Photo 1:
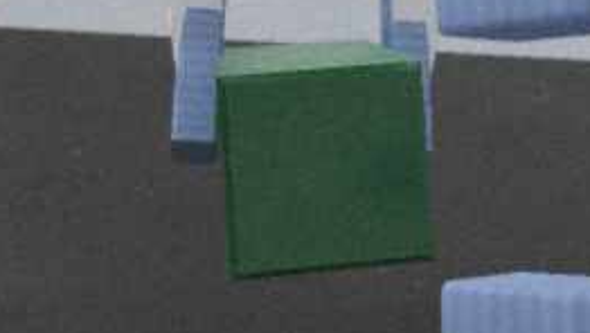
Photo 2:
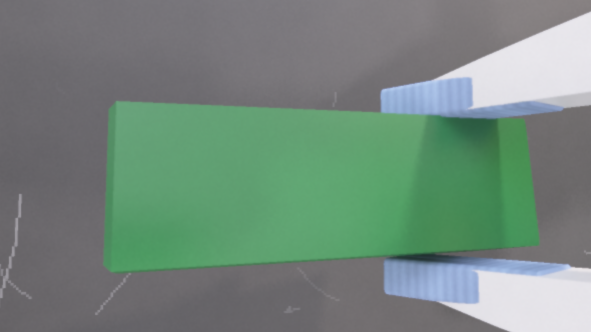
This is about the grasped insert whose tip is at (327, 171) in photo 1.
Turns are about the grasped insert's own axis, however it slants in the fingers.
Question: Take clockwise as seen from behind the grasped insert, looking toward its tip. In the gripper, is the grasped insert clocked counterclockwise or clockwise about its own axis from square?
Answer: clockwise
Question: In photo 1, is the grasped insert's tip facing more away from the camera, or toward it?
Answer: toward
